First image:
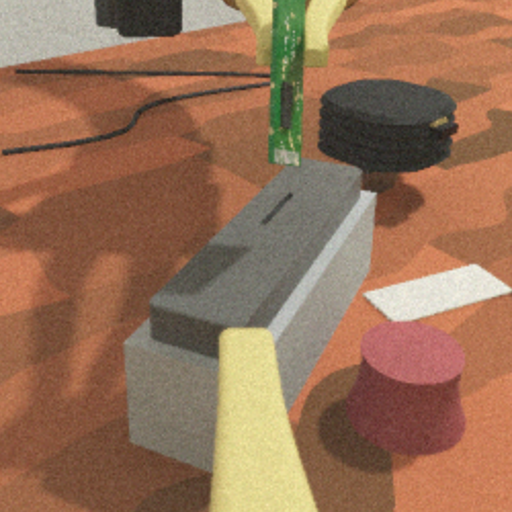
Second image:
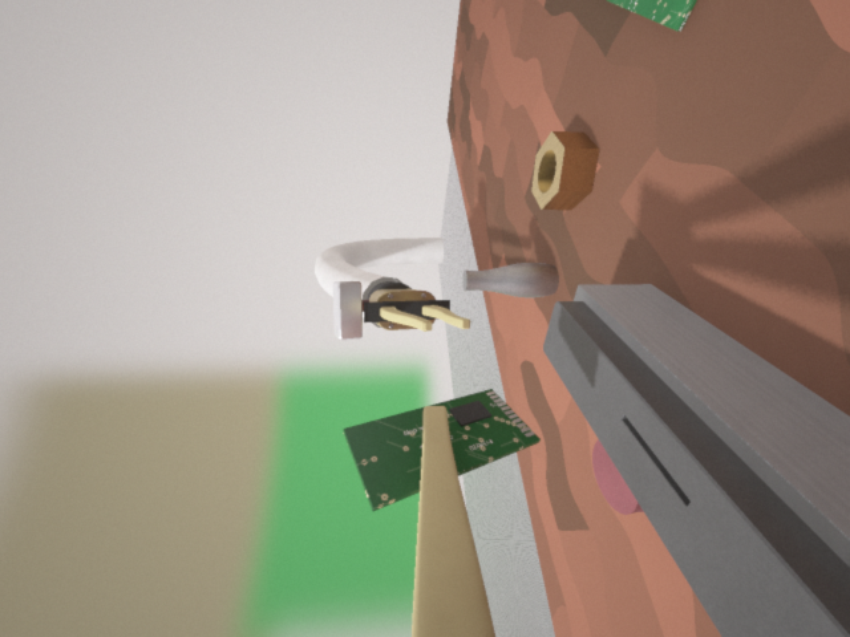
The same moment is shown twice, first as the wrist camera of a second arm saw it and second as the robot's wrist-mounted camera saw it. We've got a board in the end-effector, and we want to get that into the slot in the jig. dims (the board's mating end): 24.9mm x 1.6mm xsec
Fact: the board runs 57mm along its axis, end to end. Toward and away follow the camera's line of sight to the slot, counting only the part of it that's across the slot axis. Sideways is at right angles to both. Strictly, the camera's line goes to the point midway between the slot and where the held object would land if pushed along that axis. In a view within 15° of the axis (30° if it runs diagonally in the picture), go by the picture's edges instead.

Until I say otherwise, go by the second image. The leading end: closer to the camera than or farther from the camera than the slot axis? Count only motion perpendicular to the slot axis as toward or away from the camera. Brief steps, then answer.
The second image: leading end at (514, 413), slot at (651, 455)
The first image: leading end at (285, 165), slot at (277, 207)
Let g be the gap along the axis, d the offset away from the second image's camera, and s the offset downward in the second image
s ≈ -13.7 mm
In the second image it looks 36.2 mm out along the axis: 0.8 g + 0.6 d + 0.05 s = 36.2
In the first image it looks 12.0 mm out along the axis: 0.9 g - 0.38 d + 0.24 s = 12.0
Solving: g = 27.5 mm, d = 24.8 mm
Final answer: farther
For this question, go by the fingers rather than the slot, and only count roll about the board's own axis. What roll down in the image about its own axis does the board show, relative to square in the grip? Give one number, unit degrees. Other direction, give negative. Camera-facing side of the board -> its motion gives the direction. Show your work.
Across its leading end, its midline runs from (491, 390) to (540, 440)
Square in the fingers, that would run from (490, 399) to (542, 430)
So it's rolled about 19° down in the image
Final answer: +19
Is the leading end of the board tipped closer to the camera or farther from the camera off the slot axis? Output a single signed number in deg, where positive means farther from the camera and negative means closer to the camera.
+21
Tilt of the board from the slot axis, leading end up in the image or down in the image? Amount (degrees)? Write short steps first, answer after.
Leading end at (514, 413)
50 mm back along its center line: (379, 458)
If it were straight, that would be at (368, 419)
The difference has a component of 39.3 px down in the image
At about 3.54 px/mm, that's 39.3 / 3.54 = 11.1 mm
Its rear end leans asin(11.1 / 50) = 13° that way, so its leading end points up in the image
Final answer: up, 13°
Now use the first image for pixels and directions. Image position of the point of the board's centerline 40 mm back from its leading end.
(289, 23)
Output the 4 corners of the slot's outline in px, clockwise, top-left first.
(288, 192), (294, 193), (265, 224), (259, 223)
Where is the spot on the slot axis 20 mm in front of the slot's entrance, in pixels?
(279, 151)
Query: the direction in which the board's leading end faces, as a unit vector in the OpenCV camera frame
[-0.03, 1.00, -0.03]
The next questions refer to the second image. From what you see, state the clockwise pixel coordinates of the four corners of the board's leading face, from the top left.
(492, 388), (541, 439), (539, 442), (491, 391)
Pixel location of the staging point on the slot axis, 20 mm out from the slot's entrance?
(580, 459)
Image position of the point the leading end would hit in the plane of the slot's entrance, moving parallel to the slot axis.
(589, 410)
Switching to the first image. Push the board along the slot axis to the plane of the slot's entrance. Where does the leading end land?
(282, 250)
